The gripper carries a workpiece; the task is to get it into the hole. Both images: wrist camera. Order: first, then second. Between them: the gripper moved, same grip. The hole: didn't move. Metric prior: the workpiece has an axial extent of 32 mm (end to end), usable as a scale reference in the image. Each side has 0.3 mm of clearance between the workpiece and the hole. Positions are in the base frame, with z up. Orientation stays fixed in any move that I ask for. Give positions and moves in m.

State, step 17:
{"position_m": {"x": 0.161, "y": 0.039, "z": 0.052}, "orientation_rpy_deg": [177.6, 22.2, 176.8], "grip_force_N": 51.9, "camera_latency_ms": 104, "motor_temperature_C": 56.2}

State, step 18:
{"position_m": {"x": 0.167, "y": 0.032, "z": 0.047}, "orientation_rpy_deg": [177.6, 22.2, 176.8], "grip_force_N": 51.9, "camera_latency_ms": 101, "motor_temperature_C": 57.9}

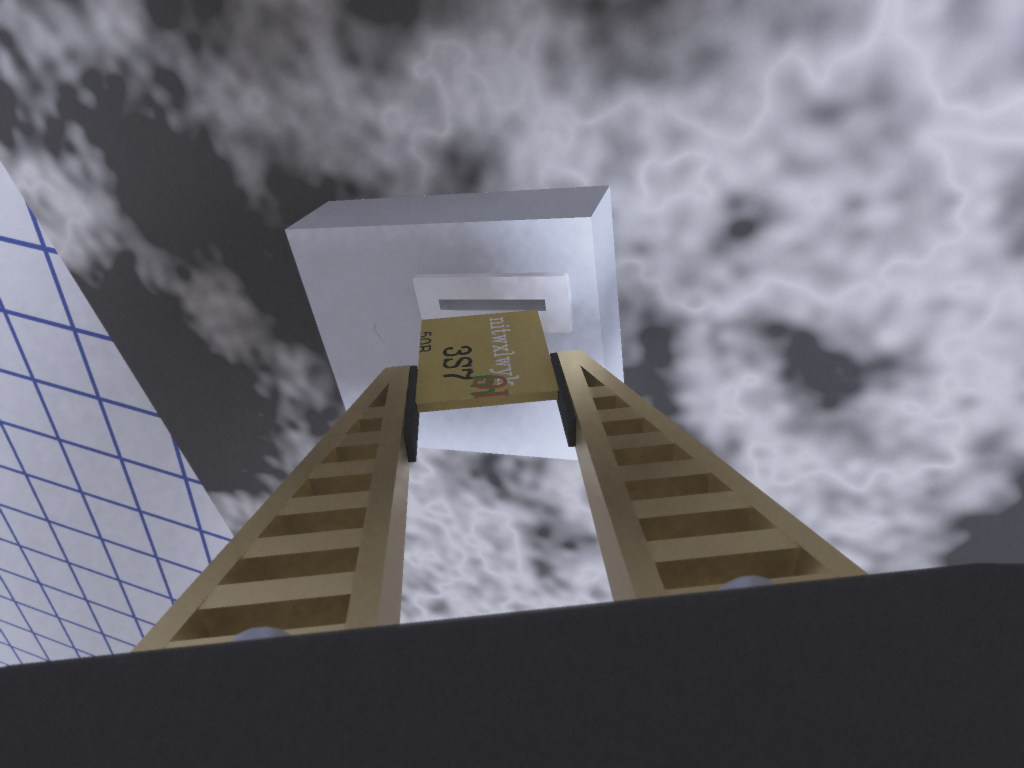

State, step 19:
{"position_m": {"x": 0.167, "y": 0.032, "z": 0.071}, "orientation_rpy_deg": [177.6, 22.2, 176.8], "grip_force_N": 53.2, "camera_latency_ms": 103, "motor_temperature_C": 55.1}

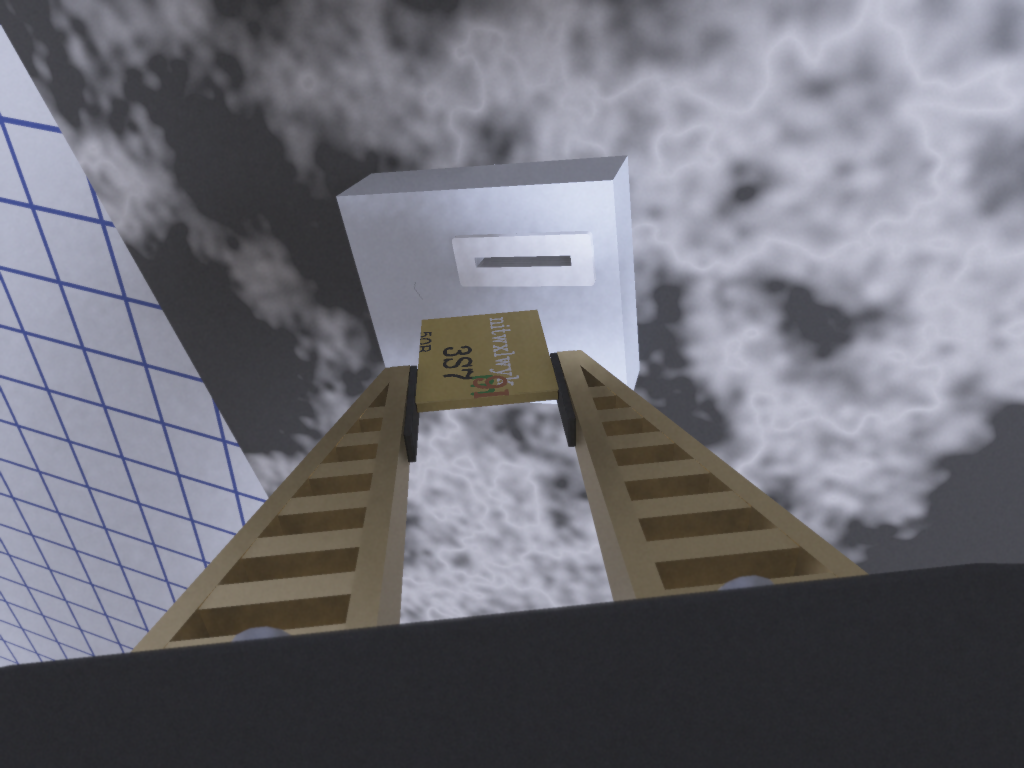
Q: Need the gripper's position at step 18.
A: {"x": 0.167, "y": 0.032, "z": 0.047}
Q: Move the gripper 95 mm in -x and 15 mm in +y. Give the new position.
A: {"x": 0.072, "y": 0.047, "z": 0.071}
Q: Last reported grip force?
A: 53.2 N
